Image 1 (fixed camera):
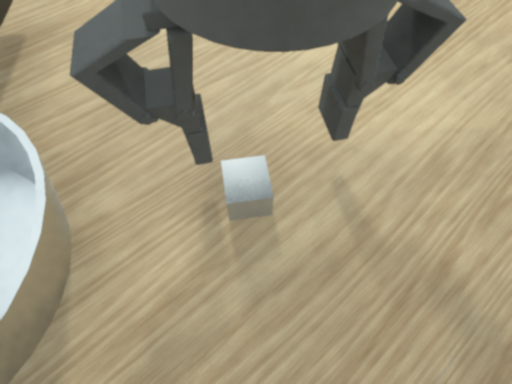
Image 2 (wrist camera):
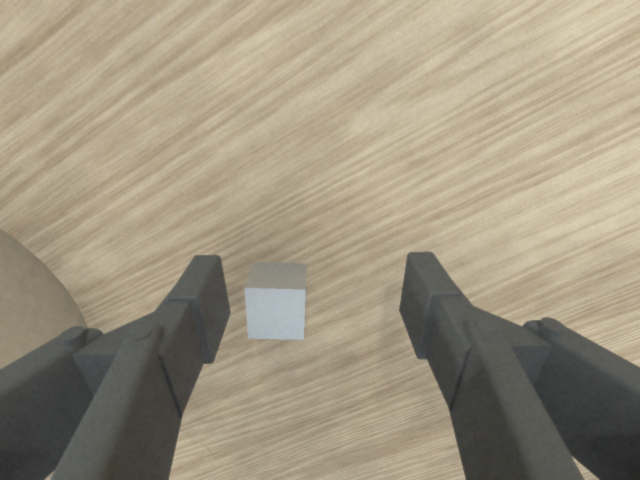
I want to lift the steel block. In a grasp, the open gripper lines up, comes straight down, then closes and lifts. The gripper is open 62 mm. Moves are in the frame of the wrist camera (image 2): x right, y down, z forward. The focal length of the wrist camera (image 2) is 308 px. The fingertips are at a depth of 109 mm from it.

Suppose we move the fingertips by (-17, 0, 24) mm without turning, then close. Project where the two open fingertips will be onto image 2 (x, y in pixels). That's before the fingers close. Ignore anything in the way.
(203, 278) and (348, 276)

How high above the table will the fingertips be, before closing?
5 mm

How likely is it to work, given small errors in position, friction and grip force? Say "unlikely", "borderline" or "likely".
likely
